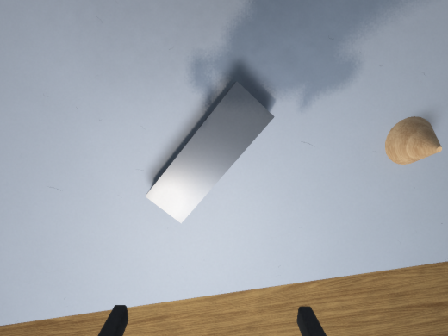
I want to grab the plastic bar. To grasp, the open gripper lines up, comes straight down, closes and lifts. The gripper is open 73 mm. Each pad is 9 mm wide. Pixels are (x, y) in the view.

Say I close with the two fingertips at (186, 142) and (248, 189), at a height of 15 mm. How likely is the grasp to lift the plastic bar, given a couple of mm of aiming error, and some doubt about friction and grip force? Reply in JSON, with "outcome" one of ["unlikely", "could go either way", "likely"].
{"outcome": "could go either way"}
